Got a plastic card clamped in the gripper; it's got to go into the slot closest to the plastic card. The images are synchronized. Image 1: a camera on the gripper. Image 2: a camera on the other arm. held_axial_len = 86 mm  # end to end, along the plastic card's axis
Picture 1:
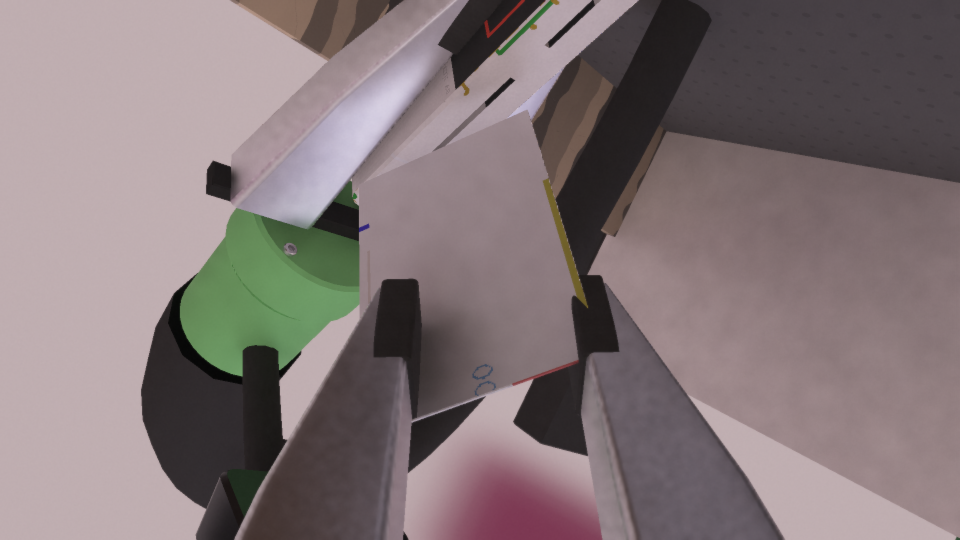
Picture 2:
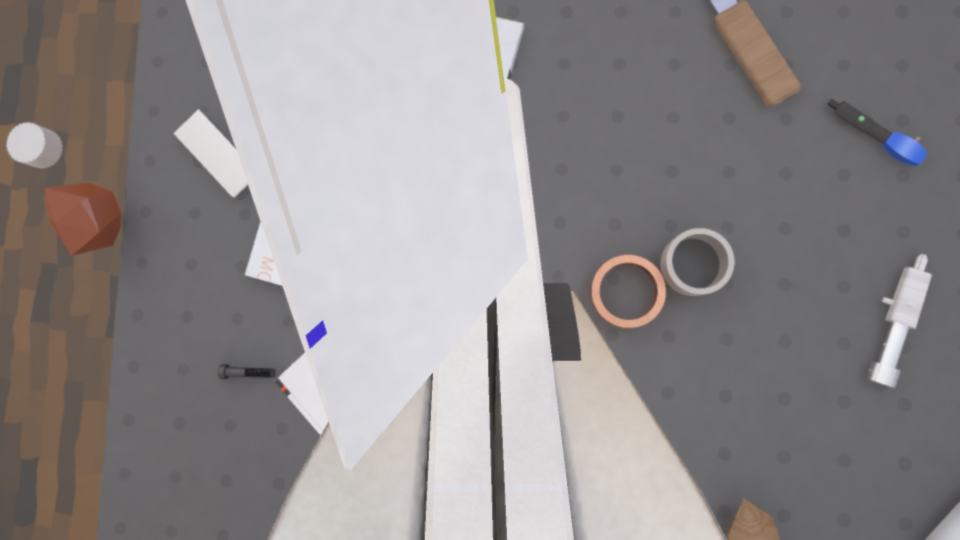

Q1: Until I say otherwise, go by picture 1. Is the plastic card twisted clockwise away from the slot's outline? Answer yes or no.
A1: Yes
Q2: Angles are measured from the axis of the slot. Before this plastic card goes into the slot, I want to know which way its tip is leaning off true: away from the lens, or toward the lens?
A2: Away from the lens
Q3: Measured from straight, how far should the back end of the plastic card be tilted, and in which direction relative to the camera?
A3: 14°, away from the camera
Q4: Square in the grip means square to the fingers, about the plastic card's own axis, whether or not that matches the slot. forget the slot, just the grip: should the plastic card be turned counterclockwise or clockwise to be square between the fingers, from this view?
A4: clockwise
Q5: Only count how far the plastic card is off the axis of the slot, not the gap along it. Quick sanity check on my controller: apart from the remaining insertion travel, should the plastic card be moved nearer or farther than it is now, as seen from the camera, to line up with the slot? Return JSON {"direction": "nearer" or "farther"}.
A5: {"direction": "farther"}
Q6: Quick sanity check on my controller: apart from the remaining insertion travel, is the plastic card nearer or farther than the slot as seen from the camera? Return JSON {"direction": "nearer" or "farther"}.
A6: {"direction": "nearer"}
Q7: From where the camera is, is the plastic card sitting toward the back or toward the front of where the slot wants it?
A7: front
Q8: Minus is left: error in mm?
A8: -3.7 mm
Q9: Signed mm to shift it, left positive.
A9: -3.7 mm
